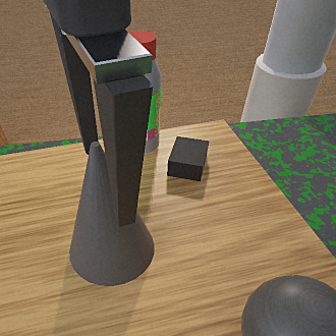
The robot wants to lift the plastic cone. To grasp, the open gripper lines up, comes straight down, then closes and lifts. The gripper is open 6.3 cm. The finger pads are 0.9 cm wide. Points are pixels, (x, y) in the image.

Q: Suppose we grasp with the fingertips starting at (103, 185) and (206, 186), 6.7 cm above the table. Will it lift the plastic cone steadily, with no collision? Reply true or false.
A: false
